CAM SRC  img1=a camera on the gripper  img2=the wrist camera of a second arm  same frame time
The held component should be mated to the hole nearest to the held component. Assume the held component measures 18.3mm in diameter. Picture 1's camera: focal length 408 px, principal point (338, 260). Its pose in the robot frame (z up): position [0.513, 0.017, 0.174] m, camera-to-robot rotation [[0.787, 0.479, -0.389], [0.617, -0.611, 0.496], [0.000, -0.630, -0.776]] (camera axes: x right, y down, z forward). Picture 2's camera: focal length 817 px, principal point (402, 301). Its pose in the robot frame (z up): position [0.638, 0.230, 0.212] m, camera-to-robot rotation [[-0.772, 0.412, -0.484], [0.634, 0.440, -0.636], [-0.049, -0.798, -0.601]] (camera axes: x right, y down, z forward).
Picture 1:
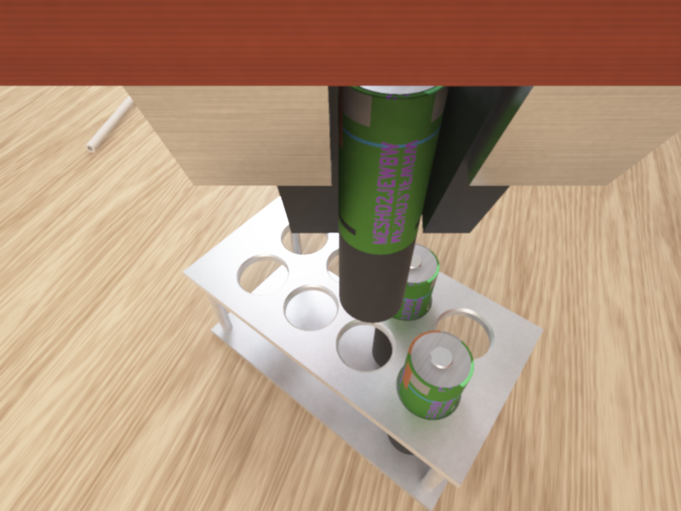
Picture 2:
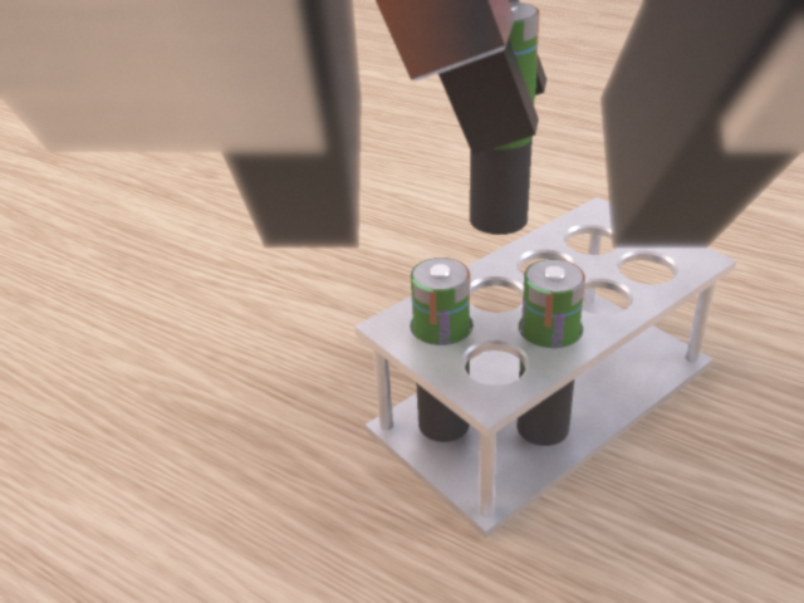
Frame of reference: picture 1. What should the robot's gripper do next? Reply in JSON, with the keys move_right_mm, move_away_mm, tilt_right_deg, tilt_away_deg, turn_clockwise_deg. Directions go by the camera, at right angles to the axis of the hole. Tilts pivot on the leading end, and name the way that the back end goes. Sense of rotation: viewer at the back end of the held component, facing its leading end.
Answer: {"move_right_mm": 0.0, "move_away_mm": -0.2, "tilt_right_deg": 0, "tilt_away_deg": 0, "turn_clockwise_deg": 0}
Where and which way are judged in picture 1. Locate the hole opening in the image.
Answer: (365, 344)
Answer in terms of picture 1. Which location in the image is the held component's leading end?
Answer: (370, 295)
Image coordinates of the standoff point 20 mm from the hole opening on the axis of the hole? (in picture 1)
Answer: (369, 312)
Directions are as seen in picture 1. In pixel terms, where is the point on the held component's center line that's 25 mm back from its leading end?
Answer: (377, 236)
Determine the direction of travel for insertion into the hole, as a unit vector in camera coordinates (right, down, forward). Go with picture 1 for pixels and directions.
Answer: [0.00, 0.63, 0.78]
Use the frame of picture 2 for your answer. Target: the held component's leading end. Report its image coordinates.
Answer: (498, 220)
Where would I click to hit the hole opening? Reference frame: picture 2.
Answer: (496, 293)
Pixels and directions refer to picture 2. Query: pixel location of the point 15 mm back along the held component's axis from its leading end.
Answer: (499, 177)
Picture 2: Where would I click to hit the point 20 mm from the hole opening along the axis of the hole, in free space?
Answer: (497, 243)
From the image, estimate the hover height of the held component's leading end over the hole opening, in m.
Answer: 0.029
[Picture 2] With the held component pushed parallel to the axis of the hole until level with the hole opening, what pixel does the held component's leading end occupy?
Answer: (496, 294)
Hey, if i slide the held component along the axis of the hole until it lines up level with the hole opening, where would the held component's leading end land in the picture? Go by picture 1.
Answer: (365, 343)
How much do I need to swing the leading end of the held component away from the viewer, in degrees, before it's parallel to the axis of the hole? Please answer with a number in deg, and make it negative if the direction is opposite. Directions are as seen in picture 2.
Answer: 0
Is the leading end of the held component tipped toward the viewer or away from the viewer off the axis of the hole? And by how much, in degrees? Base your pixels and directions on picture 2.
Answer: 0 degrees
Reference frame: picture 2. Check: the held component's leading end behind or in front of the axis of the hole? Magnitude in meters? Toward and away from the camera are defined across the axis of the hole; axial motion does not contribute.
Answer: 0.000 m
